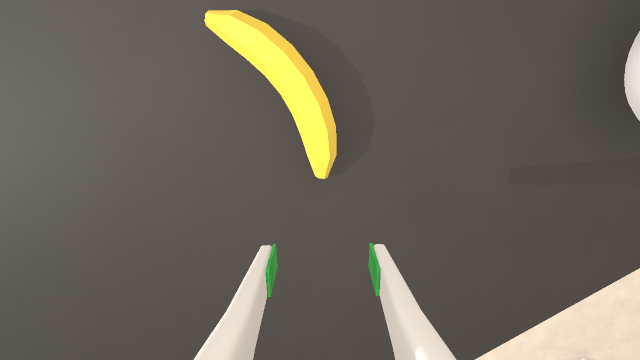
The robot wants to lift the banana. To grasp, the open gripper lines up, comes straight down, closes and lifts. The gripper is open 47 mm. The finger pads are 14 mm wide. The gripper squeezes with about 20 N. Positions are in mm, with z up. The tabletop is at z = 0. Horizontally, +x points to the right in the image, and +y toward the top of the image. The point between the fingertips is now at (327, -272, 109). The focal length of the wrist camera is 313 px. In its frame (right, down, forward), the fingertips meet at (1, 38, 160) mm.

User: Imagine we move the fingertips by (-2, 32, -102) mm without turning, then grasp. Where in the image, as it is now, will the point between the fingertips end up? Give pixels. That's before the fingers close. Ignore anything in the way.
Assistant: (319, 150)

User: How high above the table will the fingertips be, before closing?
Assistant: 7 mm

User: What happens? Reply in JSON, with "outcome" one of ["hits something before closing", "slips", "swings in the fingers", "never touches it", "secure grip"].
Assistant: {"outcome": "secure grip"}

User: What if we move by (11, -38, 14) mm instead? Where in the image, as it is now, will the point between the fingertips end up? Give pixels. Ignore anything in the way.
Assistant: (343, 334)

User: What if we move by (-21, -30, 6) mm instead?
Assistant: (281, 311)
